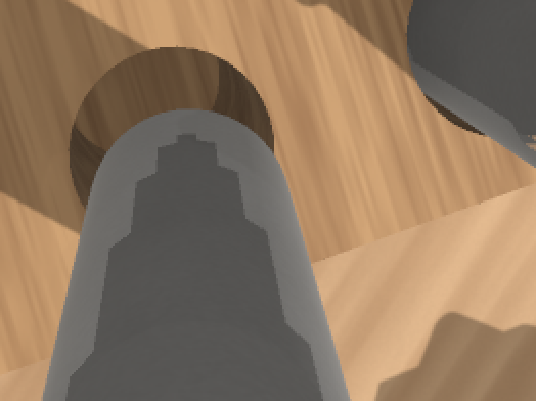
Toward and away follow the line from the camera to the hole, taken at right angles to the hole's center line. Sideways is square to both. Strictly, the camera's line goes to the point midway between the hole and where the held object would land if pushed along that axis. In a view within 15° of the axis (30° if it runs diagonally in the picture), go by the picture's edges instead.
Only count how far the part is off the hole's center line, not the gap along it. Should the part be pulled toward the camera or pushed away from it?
pulled
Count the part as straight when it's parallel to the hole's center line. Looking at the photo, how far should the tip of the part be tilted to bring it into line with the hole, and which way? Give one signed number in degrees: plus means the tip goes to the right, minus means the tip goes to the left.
-7°
